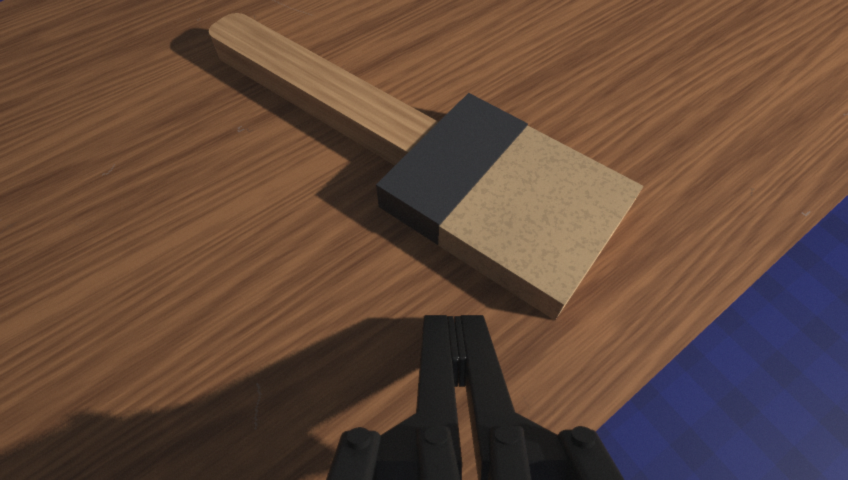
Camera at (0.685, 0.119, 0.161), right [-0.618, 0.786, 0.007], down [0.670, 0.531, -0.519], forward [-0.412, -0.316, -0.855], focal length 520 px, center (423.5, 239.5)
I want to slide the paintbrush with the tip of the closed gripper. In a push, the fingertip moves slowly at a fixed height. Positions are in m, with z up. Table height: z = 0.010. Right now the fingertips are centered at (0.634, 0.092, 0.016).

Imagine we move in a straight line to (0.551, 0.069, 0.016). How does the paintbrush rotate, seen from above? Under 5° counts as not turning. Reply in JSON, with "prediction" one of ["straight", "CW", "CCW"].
{"prediction": "CCW"}
